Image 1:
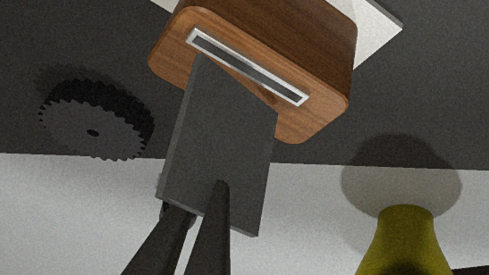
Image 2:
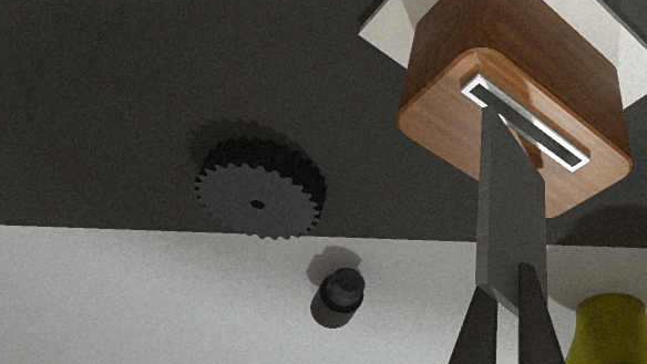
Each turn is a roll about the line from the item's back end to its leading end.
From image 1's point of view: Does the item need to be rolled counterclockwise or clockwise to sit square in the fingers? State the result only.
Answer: clockwise
